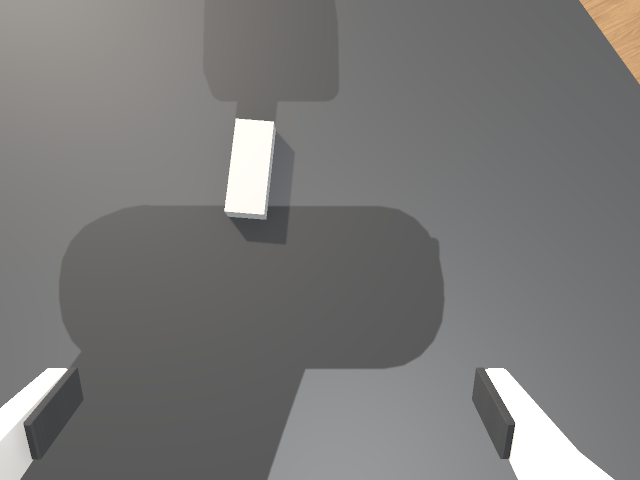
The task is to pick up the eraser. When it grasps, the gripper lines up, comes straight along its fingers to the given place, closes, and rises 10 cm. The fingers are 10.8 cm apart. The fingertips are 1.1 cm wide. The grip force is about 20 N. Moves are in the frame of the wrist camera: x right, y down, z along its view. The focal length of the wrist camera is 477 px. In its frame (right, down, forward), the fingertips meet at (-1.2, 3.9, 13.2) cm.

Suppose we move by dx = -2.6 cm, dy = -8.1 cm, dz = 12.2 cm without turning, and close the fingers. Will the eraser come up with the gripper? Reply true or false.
true

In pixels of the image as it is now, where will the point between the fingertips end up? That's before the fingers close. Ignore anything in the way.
(249, 162)

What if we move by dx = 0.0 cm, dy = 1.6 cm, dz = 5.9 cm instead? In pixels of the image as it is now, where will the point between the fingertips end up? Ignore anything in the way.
(291, 379)

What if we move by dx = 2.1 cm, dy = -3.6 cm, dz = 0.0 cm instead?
(355, 254)

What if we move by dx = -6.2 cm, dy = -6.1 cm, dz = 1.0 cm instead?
(73, 166)

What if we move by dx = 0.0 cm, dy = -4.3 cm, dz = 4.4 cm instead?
(288, 230)

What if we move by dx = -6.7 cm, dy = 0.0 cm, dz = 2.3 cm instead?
(78, 362)

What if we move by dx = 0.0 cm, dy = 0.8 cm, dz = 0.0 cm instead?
(278, 411)

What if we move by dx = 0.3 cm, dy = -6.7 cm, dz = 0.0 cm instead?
(288, 140)
